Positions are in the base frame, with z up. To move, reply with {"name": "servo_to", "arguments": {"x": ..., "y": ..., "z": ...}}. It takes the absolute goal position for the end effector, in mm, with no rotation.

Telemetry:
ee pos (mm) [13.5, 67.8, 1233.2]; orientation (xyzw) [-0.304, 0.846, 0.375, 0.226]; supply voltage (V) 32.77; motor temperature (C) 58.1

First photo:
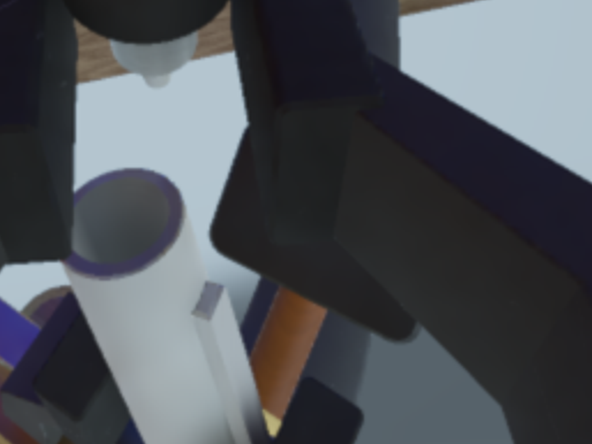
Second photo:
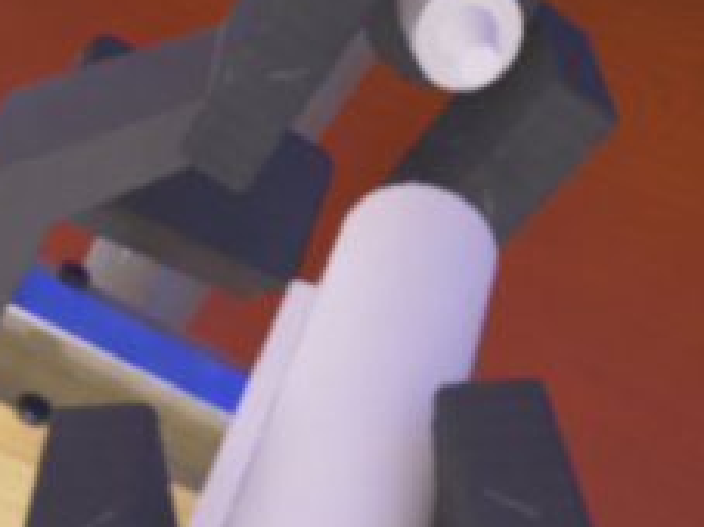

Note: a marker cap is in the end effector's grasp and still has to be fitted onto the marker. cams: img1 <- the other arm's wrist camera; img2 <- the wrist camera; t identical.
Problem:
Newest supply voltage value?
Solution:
32.77 V
